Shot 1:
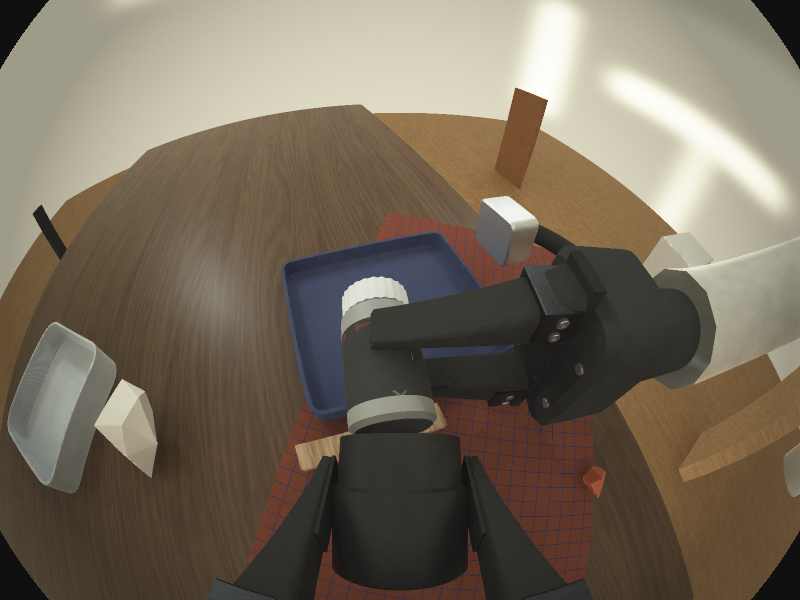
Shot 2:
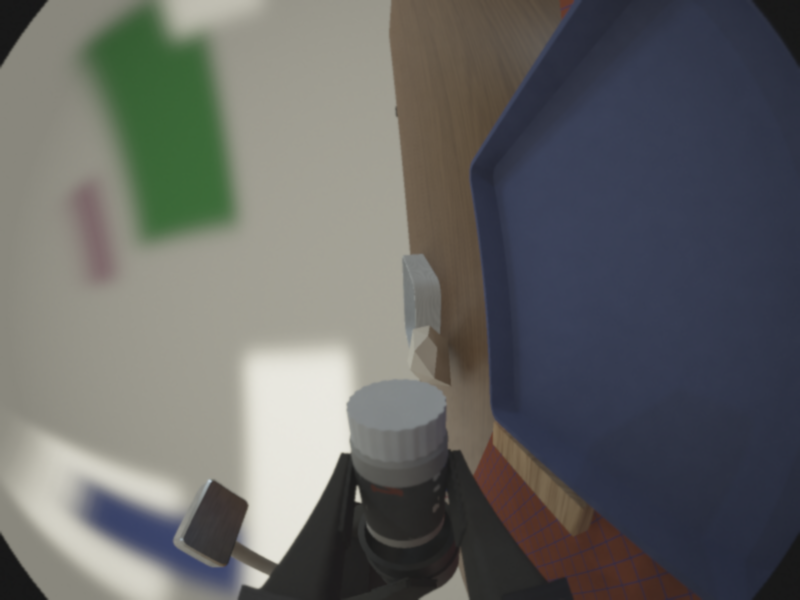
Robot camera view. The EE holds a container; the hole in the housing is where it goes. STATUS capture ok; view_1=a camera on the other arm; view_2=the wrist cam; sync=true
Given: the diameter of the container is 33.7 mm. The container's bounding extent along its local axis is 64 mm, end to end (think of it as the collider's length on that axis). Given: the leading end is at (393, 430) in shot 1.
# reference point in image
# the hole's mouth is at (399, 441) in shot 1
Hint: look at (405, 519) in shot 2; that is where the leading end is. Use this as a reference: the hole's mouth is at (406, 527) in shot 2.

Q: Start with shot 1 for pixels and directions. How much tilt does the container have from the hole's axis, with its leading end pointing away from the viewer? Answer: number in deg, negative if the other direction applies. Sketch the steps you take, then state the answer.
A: Leading end at (393, 430)
50 mm back along its center line: (377, 323)
If it were straight, that would be at (394, 316)
The difference has a component of 5.1 px away from the viewer
At about 1.13 px/mm, that's 5.1 / 1.13 = 4.5 mm
Its rear end leans asin(4.5 / 50) = 5° that way, so its leading end points toward the viewer
=> -5
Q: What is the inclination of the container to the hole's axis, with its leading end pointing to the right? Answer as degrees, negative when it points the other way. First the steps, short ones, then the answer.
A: Leading end at (393, 430)
50 mm back along its center line: (377, 323)
If it were straight, that would be at (394, 316)
The difference has a component of 17.4 px to the left
At about 2.21 px/mm, that's 17.4 / 2.21 = 7.9 mm
Its rear end leans asin(7.9 / 50) = 9° that way, so its leading end points to the right
=> 9
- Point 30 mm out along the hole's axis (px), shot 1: (399, 367)
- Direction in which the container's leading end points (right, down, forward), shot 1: [0.16, 0.76, -0.63]
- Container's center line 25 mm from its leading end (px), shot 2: (402, 484)
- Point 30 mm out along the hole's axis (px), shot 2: (396, 495)
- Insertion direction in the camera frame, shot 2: [0.14, 0.93, 0.34]
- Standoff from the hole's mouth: 4.1 mm
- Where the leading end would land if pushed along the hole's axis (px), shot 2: (406, 522)
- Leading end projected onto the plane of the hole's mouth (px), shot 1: (393, 441)
